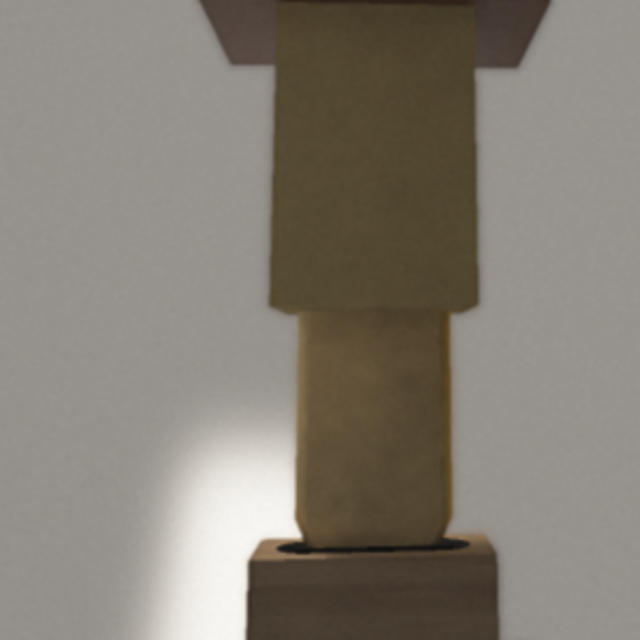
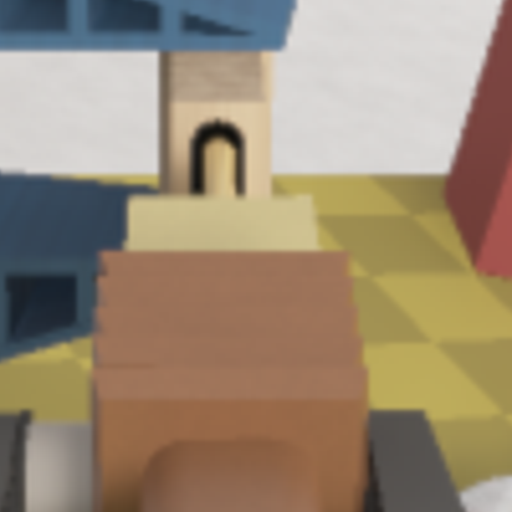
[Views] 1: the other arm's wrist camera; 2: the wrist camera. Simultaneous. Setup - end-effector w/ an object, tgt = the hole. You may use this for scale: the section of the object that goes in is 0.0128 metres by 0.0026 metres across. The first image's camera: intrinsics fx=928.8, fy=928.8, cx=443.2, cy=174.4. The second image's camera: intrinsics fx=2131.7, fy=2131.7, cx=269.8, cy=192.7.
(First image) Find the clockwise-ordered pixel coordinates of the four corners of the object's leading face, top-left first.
(307, 542), (439, 539), (441, 544), (305, 548)

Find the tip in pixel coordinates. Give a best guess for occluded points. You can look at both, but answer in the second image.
(218, 196)

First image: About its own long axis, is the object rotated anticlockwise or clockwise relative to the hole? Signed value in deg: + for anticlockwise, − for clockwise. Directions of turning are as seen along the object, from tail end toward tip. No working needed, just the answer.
0

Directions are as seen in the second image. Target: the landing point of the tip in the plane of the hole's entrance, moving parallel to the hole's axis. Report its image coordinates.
(218, 195)

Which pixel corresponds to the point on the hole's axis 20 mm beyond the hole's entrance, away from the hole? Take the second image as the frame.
(220, 288)

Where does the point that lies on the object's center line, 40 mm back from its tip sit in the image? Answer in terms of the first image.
(375, 64)

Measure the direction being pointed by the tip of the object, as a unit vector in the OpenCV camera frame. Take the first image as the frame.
[0.01, 0.98, -0.19]

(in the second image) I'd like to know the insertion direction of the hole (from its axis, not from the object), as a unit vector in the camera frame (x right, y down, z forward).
[-0.03, -0.40, 0.92]

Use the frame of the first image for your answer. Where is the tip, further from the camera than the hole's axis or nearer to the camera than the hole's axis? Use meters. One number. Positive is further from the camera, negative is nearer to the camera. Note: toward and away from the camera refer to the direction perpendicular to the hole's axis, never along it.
0.0000

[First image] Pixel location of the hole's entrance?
(373, 545)

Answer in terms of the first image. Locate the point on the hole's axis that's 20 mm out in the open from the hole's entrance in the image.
(375, 294)

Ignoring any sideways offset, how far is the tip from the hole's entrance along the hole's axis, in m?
0.0002 m

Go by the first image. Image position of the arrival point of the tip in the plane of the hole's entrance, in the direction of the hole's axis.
(373, 545)

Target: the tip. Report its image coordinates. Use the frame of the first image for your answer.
(373, 543)

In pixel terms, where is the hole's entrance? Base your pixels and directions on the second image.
(218, 195)

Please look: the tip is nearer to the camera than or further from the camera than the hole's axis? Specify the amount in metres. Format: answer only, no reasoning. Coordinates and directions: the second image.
0.0000 m
